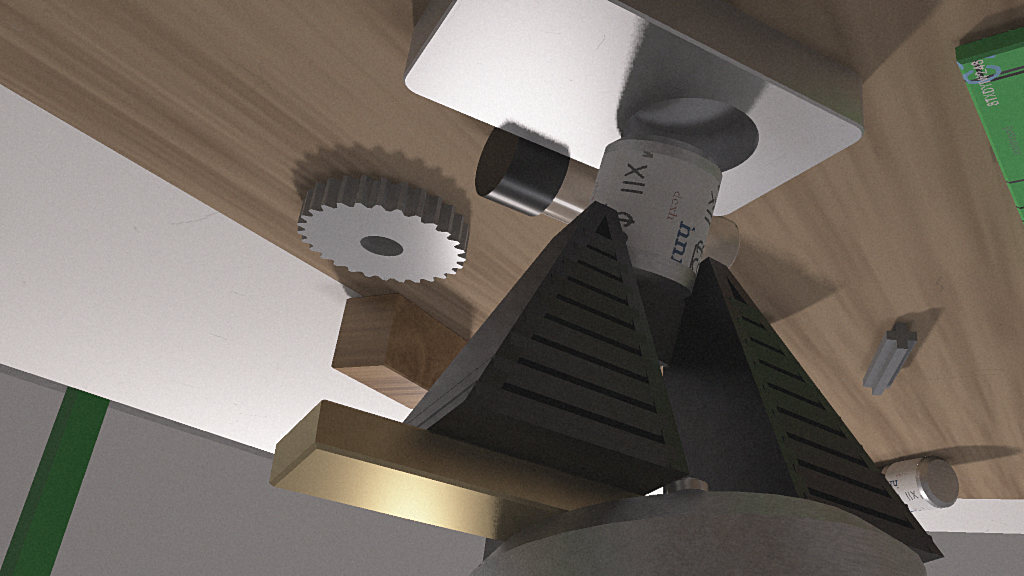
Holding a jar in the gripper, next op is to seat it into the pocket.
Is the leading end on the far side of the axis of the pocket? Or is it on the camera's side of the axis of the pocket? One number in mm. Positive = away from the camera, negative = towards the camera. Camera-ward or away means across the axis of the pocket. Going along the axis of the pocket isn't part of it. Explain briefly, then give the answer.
Leading end at (665, 154), pocket at (688, 140)
Gap along the axis ≈ 4.0 mm
Pushed straight in, it lands at (666, 137)
Its miss has a component of 2.5 px towards the camera
Scale that way ≈ 3.03 px/mm
Offset = 2.5 / 3.03 = 0.8 mm
=> -0.8
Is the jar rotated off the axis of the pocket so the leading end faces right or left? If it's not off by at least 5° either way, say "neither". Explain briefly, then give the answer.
Leading end at (665, 154)
20 mm back along its center line: (638, 253)
If it were straight, that would be at (659, 247)
The difference has a component of 21.6 px left
At about 5.49 px/mm, that's 21.6 / 5.49 = 3.9 mm
Its tail end leans asin(3.9 / 20) = 11° that way, so its leading end points right
=> Right
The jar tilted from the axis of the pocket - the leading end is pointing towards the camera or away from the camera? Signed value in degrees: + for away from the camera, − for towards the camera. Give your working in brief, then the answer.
If it were straight, the jar would be seen about 56° from end-on
It's seen about 71° from end-on
Its tail end leans 71 - 56 = 15° away from the camera, so its leading end points towards the camera
=> -15
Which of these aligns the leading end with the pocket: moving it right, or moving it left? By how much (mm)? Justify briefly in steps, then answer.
Leading end at (665, 154), pocket at (688, 140)
Gap along the axis ≈ 4.0 mm
Pushed straight in, it lands at (666, 137)
Its miss has a component of 22.1 px left
Scale that way ≈ 5.28 px/mm
Offset = 22.1 / 5.28 = 4.2 mm
=> 4.2 mm right
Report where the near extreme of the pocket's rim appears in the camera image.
(691, 97)
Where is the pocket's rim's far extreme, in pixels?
(685, 176)
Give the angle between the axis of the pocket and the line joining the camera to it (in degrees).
55
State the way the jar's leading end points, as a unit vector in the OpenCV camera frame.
[0.28, -0.95, 0.13]
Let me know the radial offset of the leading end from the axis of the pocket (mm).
4.3
